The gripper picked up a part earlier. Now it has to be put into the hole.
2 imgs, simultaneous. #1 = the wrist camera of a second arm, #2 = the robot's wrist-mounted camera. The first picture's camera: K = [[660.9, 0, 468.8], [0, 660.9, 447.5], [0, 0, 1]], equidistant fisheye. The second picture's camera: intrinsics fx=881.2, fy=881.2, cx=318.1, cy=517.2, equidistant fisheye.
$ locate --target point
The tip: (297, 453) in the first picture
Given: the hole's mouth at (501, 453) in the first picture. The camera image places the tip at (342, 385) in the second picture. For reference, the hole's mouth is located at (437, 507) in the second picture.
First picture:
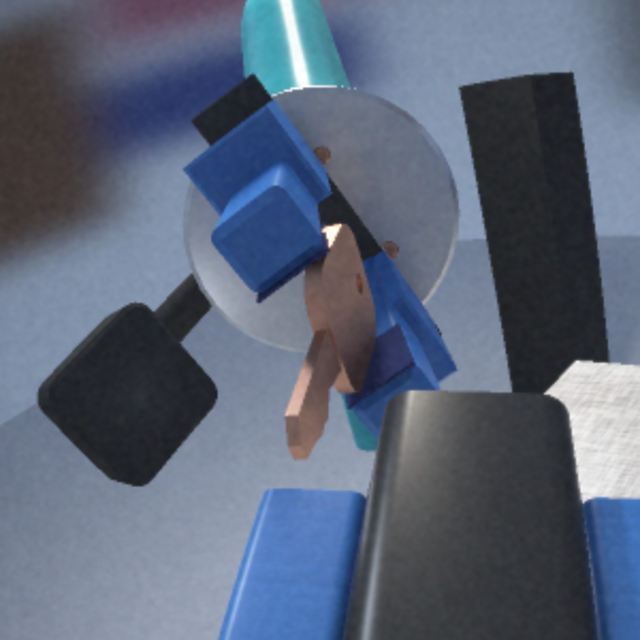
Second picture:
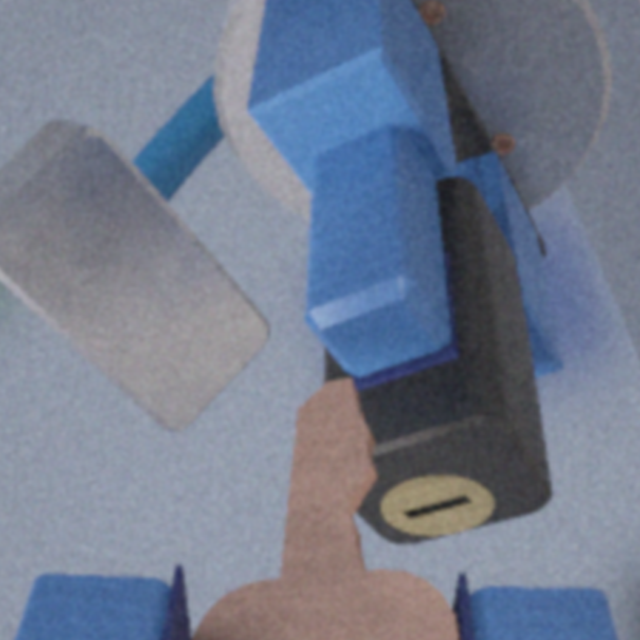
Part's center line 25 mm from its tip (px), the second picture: (325, 598)
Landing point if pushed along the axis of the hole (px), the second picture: (342, 383)
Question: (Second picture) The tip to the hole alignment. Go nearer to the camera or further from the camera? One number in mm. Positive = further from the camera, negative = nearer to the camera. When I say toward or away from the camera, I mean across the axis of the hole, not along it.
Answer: 25.9
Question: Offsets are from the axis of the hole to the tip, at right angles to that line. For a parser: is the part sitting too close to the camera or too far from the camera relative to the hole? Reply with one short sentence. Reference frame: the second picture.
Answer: It is too close to the camera.
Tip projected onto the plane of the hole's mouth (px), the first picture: (297, 454)
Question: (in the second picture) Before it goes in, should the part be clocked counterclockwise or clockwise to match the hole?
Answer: counterclockwise
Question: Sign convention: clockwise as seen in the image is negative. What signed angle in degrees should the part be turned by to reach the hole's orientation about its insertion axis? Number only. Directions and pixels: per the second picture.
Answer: 10
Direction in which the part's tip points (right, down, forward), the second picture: [0.08, -0.88, 0.48]
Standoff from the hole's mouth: 0.3 mm
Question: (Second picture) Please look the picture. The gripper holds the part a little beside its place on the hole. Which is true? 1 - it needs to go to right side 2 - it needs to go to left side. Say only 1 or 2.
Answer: 1
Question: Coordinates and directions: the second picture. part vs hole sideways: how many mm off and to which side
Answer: 10.9 mm, left
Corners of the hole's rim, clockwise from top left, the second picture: (402, 511), (466, 494), (472, 502), (409, 519)
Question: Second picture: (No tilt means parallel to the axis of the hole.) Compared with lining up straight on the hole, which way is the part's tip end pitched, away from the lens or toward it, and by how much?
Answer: Toward the lens, 2°
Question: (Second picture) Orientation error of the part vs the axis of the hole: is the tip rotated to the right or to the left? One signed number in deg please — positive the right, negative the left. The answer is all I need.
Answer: 3
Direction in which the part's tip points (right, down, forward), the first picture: [-0.04, 0.71, -0.70]
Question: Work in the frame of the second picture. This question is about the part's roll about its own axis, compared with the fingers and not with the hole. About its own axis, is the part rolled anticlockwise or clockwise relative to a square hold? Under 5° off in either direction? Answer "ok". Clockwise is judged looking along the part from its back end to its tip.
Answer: Anticlockwise
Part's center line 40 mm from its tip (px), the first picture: (347, 296)
